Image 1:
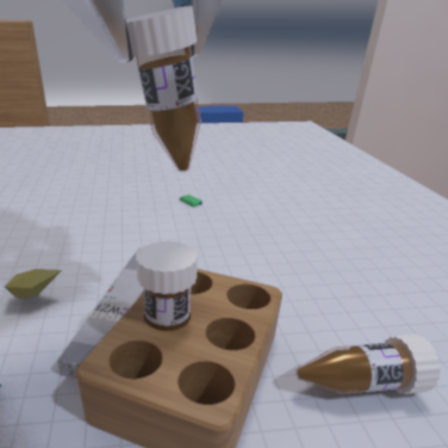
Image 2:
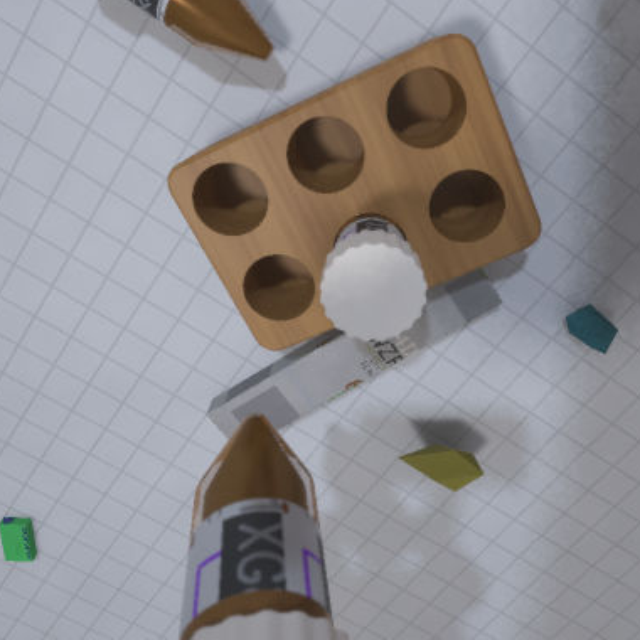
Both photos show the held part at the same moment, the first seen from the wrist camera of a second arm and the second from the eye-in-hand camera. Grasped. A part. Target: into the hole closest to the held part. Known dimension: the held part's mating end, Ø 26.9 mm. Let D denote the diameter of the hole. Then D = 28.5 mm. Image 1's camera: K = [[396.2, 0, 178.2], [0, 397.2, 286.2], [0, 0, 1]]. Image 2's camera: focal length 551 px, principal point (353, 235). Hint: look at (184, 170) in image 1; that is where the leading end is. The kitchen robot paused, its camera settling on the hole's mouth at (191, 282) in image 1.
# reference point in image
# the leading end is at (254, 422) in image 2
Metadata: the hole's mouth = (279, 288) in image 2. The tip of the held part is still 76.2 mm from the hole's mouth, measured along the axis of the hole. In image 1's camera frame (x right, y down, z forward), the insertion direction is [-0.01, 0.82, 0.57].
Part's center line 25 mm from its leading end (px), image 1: (176, 125)
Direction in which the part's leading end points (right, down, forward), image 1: [0.18, 0.78, 0.60]
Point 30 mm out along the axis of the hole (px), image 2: (267, 323)
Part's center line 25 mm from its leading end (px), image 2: (255, 499)
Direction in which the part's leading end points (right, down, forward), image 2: [-0.17, -0.38, 0.91]
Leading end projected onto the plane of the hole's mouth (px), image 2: (288, 300)
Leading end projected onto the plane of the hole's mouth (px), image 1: (182, 280)
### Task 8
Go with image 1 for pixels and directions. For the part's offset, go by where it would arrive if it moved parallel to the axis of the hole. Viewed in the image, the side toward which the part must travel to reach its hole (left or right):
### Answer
Right
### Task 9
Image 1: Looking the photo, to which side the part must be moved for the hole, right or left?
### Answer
Right
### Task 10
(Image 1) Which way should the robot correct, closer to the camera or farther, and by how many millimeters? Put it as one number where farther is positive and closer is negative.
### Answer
-1 mm
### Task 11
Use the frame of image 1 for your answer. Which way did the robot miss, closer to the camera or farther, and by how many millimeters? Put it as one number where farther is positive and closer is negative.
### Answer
+1 mm
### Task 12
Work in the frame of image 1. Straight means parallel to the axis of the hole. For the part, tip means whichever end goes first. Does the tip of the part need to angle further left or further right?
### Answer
Further left
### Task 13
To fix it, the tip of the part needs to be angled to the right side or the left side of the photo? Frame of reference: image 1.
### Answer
It needs to be angled to the left side.
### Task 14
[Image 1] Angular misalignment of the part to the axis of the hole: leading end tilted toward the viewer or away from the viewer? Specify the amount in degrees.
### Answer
Away, 4 degrees
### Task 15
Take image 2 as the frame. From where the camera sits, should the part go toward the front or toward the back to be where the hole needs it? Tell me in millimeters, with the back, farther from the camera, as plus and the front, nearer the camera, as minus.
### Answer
-4 mm
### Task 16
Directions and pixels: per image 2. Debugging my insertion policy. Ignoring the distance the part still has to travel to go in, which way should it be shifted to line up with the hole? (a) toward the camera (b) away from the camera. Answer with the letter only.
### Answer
a
